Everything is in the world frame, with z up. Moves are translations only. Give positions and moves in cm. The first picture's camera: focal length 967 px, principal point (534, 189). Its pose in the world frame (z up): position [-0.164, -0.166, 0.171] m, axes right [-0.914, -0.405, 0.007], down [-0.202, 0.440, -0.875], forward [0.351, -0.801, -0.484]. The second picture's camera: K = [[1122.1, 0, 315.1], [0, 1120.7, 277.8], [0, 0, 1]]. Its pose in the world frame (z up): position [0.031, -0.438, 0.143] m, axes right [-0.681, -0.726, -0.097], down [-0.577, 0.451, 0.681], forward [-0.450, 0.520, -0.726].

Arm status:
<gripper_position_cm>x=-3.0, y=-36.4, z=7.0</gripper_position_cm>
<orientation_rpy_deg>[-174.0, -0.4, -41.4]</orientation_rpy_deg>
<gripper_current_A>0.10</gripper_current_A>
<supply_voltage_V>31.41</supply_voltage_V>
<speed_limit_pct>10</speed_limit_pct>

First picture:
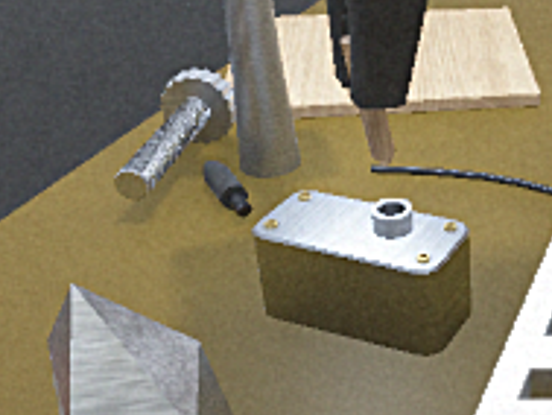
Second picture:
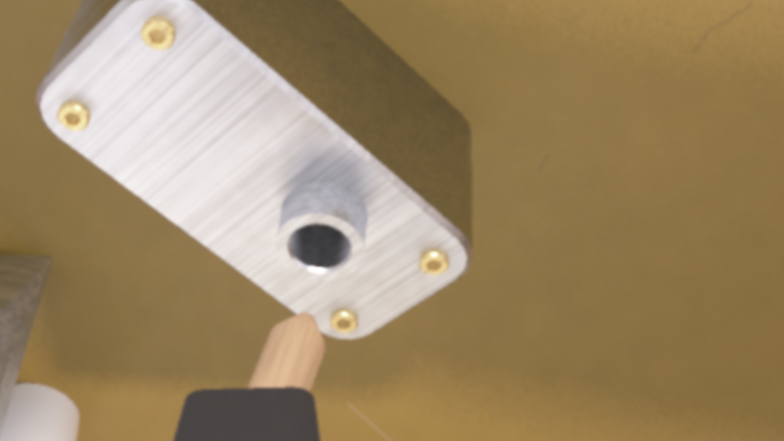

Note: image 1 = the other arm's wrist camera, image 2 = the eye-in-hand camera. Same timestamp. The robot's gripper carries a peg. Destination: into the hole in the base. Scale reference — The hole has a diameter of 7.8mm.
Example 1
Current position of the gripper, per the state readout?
x=-3.0, y=-36.4, z=7.0

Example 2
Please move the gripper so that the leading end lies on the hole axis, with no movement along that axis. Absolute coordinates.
x=-3.1, y=-36.4, z=7.0

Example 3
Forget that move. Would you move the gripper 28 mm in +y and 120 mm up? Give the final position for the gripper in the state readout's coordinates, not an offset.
x=-3.0, y=-33.6, z=19.0
